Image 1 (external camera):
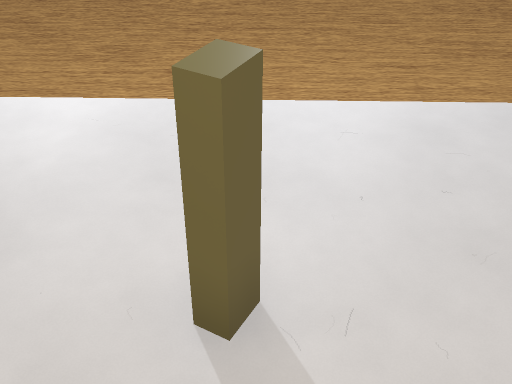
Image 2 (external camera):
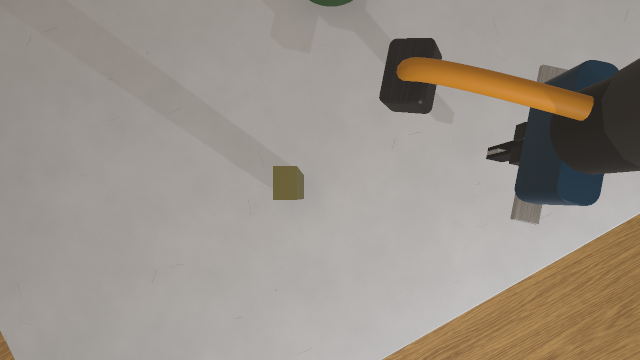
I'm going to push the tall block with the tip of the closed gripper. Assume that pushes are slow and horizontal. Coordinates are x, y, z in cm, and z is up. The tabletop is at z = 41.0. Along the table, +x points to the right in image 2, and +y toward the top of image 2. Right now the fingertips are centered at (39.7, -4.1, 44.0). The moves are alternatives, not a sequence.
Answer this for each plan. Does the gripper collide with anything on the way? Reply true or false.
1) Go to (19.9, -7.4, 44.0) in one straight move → true
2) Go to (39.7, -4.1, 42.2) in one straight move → false
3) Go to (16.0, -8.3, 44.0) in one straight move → true
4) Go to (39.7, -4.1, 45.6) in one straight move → false
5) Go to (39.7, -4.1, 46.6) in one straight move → false
